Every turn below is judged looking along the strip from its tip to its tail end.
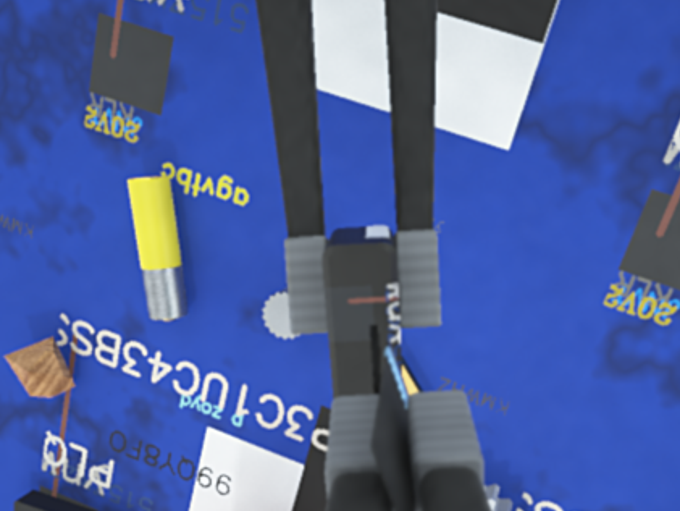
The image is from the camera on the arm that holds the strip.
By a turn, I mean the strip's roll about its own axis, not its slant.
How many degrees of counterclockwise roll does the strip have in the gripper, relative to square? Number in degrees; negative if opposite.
-17

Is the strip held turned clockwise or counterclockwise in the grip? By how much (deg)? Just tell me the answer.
17° clockwise
